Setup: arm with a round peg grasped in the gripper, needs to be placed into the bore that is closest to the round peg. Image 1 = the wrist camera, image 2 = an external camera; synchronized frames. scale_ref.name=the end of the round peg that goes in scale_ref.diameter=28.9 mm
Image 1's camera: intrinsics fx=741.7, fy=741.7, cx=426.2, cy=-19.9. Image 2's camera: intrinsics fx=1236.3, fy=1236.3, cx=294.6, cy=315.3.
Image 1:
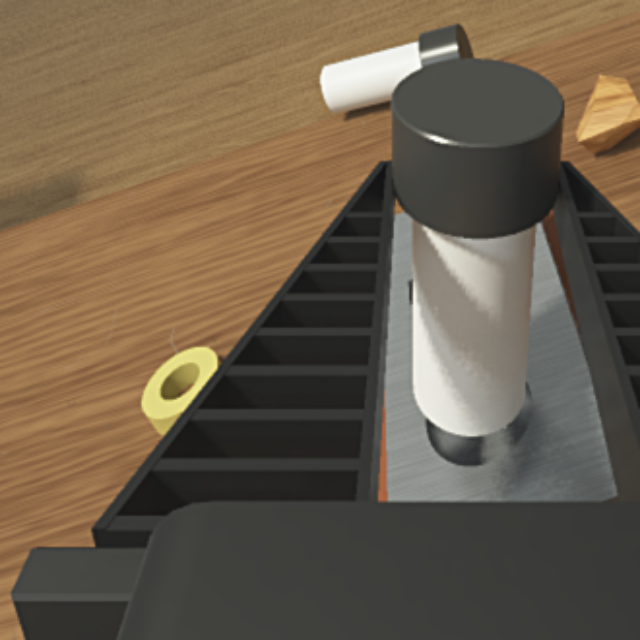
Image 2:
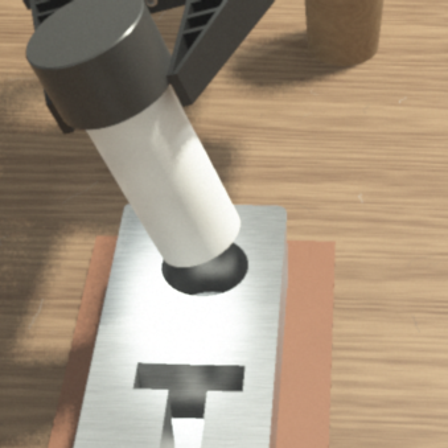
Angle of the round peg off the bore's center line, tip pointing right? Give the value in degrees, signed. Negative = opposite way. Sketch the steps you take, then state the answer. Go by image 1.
Tip at (469,384)
50 mm back along its center line: (473,226)
If it were straight, that would be at (402,238)
The difference has a component of 69.0 px right
At about 4.29 px/mm, that's 69.0 / 4.29 = 16.1 mm
Its rear end leans asin(16.1 / 50) = 19° that way, so its tip points left
So: -19
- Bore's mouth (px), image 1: (478,410)
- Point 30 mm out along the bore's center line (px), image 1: (441,330)
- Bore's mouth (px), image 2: (204,265)
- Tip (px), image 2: (199,235)
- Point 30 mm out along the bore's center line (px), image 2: (198,198)
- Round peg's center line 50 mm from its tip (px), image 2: (135,119)
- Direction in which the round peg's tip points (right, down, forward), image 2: [0.34, 0.67, 0.66]
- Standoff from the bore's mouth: 12.1 mm
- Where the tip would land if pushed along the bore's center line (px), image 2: (201,262)
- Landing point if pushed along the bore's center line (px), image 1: (483,415)
